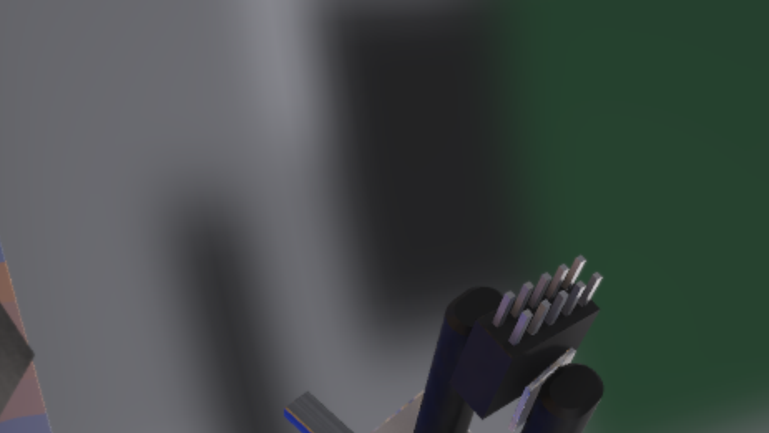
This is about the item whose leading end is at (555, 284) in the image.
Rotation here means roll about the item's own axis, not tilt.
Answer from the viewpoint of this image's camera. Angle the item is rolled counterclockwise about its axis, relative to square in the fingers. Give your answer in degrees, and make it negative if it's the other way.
-7
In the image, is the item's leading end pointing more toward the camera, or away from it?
toward
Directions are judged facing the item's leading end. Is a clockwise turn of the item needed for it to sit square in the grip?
no
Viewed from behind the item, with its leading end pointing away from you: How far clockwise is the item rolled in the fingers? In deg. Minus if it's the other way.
-7
